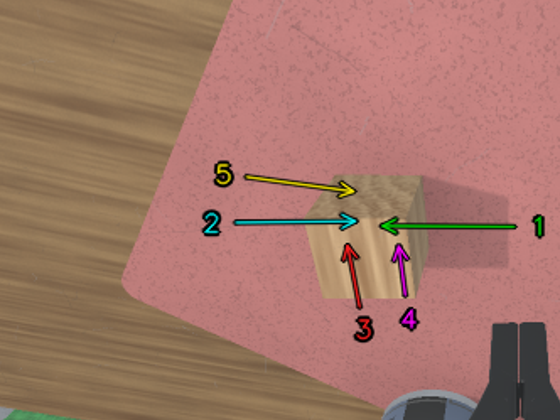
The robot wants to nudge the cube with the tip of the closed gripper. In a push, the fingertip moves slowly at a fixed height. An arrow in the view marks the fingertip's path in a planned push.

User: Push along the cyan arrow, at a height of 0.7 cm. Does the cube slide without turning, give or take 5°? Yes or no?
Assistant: Yes
